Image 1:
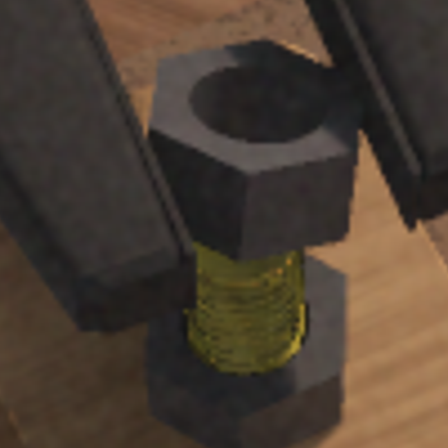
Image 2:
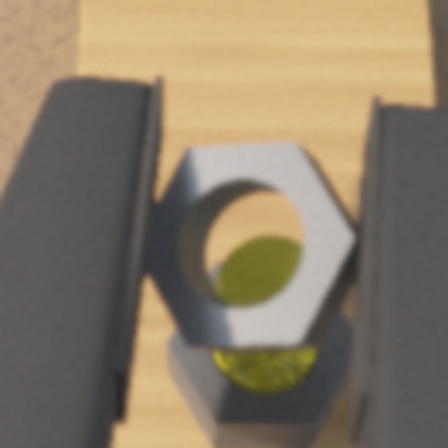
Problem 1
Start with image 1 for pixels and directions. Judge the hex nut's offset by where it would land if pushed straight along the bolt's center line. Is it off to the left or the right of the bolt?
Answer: right

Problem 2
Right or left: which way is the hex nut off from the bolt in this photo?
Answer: It's off to the right.

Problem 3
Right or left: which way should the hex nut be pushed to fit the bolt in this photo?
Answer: It should be pushed to the left.

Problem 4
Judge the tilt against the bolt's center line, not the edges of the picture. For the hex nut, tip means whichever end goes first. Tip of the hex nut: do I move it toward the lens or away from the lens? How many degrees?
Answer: Away from the lens, 23°

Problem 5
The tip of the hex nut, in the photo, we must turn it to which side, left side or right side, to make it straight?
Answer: right

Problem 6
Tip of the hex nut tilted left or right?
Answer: Left
